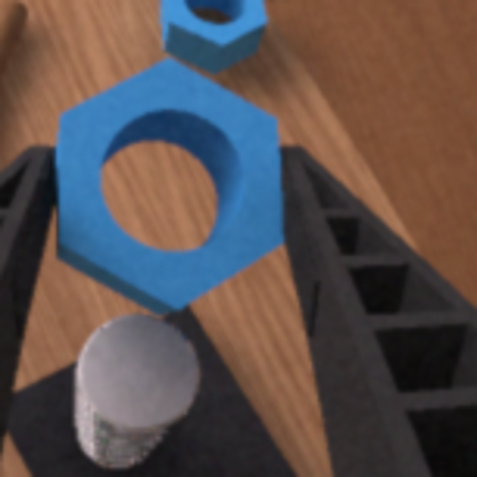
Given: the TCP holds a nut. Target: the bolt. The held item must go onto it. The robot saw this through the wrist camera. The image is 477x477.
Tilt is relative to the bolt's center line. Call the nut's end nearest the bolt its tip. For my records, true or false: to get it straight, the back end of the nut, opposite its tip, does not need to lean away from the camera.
False

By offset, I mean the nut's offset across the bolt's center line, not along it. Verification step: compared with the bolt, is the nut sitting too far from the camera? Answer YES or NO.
YES

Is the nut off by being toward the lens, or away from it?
Away from the lens, 31.4 mm.

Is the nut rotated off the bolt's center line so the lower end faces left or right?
left

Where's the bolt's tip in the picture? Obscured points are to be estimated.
(139, 371)

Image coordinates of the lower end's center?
(155, 202)

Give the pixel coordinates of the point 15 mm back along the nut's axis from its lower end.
(168, 185)

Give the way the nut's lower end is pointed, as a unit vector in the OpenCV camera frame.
[-0.17, 0.32, 0.93]

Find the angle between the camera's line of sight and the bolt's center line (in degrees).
12.3

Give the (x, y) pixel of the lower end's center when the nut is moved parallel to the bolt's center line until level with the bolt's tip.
(151, 218)

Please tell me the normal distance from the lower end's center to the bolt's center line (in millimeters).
31.9
